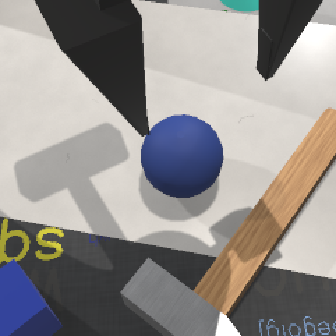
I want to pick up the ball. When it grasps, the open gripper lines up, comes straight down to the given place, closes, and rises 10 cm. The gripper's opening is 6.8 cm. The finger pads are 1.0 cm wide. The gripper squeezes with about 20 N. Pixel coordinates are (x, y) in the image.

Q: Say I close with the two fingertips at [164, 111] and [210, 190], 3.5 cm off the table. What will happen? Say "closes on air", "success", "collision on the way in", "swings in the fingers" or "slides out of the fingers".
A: success
